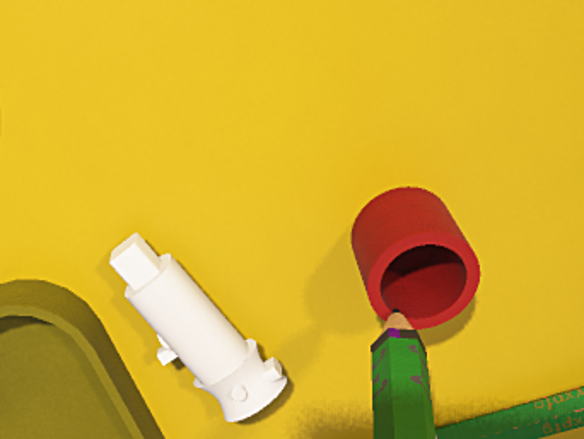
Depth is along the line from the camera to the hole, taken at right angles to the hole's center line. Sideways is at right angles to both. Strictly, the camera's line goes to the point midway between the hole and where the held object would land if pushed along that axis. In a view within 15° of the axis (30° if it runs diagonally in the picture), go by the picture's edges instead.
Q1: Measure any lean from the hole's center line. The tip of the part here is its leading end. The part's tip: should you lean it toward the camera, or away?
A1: away
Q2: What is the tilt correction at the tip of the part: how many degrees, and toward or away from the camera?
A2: 3° away from the camera
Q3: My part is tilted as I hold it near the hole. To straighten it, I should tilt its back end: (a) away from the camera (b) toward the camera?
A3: b
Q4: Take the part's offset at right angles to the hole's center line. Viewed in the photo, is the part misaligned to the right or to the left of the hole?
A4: Left
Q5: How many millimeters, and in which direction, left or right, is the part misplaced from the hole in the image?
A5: 6.7 mm, left
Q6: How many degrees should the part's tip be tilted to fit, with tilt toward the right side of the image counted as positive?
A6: -8°
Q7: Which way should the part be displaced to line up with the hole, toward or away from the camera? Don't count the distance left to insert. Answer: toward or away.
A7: toward
